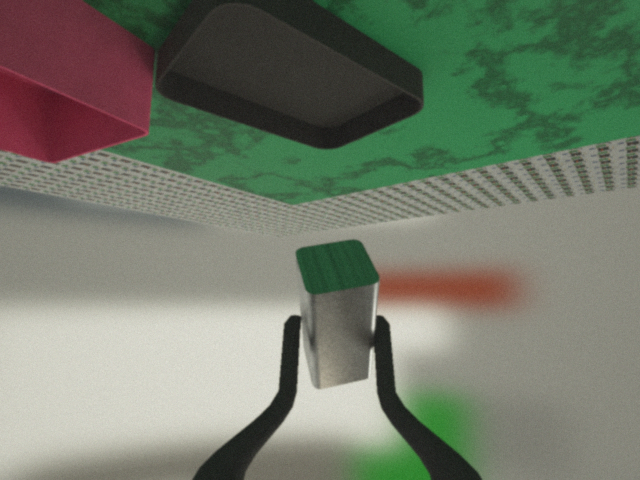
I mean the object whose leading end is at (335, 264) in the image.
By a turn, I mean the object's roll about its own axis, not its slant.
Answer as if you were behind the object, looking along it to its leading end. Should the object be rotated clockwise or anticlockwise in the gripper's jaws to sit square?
Anticlockwise
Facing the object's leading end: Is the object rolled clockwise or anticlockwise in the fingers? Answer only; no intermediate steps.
Anticlockwise
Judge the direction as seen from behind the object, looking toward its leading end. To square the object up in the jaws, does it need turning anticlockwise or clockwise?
Anticlockwise
